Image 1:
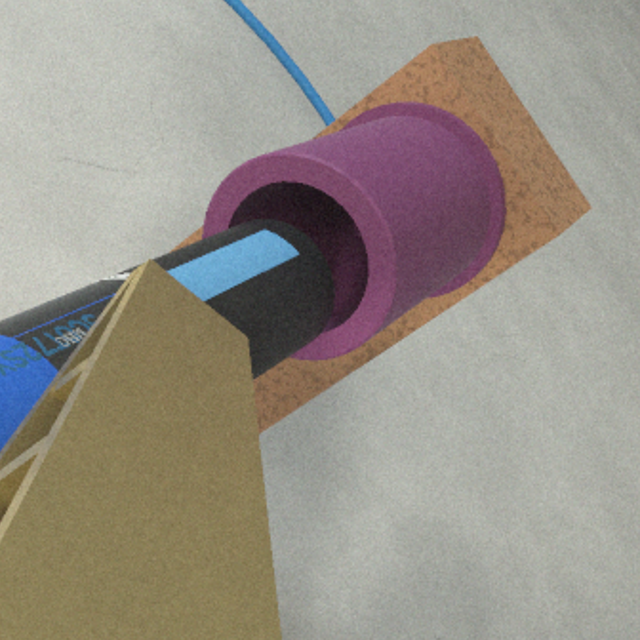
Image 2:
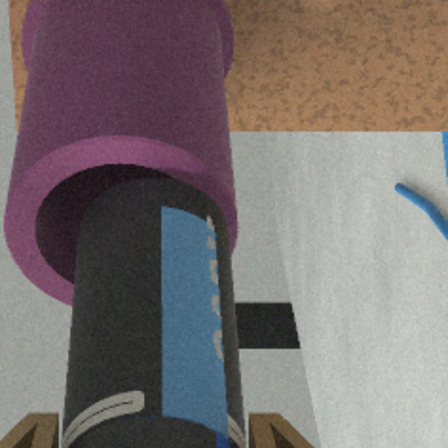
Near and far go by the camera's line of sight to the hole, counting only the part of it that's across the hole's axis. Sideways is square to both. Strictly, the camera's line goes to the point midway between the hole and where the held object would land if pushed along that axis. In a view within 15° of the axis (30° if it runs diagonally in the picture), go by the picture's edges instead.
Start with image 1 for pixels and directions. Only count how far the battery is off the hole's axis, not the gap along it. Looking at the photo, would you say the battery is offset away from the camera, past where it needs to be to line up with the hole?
Yes
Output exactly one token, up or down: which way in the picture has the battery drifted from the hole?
down
